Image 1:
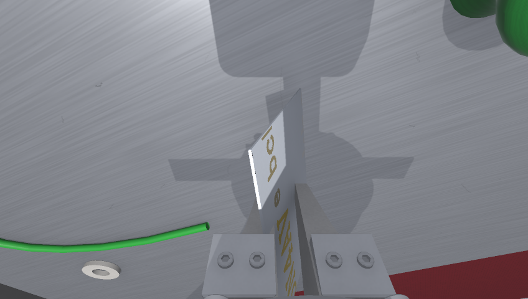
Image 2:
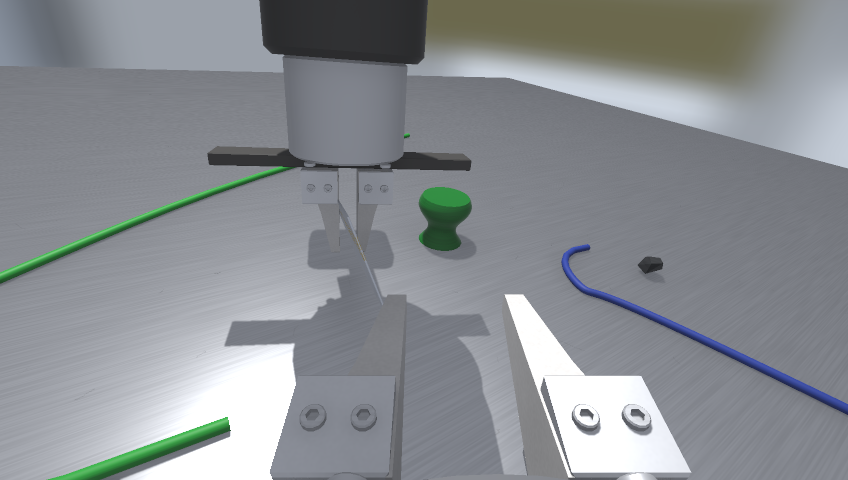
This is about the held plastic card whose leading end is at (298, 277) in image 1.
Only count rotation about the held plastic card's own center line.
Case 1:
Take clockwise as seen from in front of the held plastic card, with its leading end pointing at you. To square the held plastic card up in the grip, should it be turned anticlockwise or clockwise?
clockwise
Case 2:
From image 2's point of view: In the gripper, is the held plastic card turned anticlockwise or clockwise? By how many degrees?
anticlockwise, 20 degrees
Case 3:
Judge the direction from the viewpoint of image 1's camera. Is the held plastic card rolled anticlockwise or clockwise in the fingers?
clockwise
